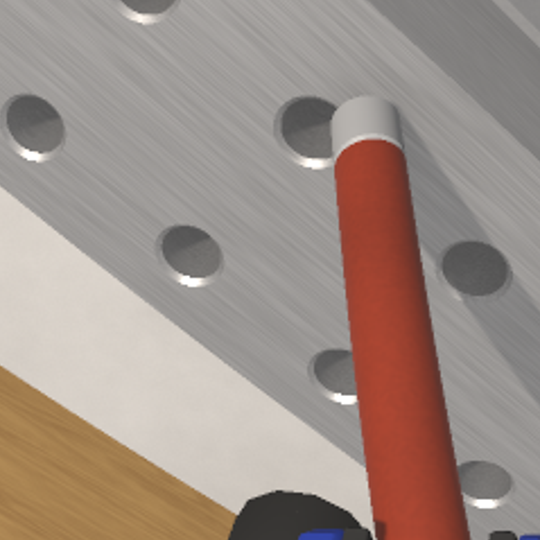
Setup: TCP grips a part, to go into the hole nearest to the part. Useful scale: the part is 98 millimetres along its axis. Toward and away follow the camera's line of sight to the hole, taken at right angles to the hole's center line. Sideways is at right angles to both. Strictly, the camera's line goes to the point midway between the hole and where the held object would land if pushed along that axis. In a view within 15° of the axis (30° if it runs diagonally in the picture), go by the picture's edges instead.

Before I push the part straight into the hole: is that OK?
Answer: No. Tilt the part's back end 20 degrees left, pivoting on its leading end. Shift the part 5.4 mm left and 6.7 mm to the far side. Then guide it straight in.
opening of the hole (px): (312, 132)
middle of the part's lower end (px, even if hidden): (365, 118)
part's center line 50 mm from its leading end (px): (404, 420)
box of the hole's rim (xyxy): [278, 101, 346, 162]
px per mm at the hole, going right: 7.3
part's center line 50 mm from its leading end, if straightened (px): (246, 367)
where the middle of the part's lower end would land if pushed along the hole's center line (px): (367, 113)
